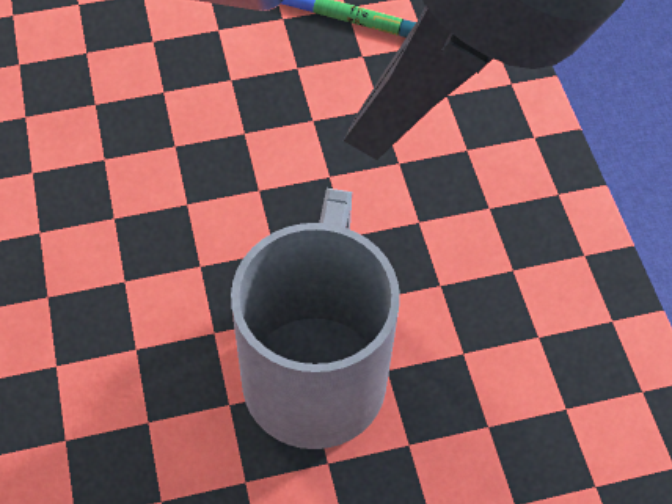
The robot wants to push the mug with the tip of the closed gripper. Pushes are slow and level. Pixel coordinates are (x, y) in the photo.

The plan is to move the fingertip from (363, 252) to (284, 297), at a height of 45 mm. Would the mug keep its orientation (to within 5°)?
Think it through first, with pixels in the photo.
In the photo, it goes mostly left.
The center of mass is at (317, 333). Projected to the push's height, it's at (317, 327).
The push's line passes above the center of mass.
Pushing left, above the center of mass, turns it counterclockwise.
Answer: No.
